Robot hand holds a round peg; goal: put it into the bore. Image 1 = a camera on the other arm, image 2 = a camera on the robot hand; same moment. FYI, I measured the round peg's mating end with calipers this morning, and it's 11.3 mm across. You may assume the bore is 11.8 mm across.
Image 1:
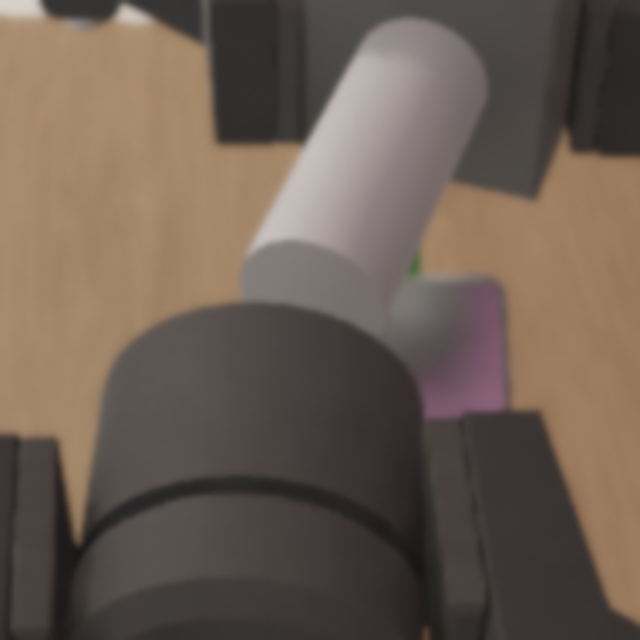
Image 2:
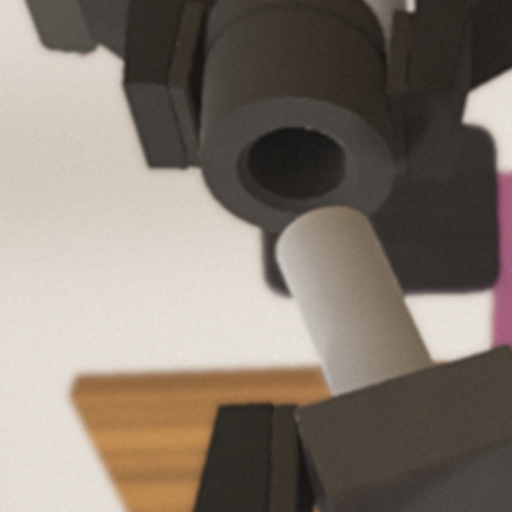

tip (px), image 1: (311, 299)
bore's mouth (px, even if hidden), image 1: (263, 415)
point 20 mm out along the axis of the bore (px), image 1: (278, 221)
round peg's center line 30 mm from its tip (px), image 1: (428, 65)
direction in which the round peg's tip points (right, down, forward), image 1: [-0.29, 0.72, -0.63]
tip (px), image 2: (325, 243)
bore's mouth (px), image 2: (298, 171)
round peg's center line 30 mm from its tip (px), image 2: (413, 447)
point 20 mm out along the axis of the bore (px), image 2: (298, 303)
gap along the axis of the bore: 10.8 mm
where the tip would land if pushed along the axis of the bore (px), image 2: (323, 175)
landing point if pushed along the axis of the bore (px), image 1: (304, 408)
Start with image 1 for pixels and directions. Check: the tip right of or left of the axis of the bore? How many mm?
right, 2.8 mm
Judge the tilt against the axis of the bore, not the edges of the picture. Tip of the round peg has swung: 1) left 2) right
1
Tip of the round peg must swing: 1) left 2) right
2
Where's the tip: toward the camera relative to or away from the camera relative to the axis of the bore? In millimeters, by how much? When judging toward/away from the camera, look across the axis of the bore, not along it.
toward, 1.1 mm
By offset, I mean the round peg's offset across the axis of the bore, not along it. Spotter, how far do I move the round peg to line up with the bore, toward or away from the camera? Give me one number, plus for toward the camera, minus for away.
-1.1 mm
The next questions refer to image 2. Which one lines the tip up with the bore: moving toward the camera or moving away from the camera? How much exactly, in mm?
toward, 0.6 mm
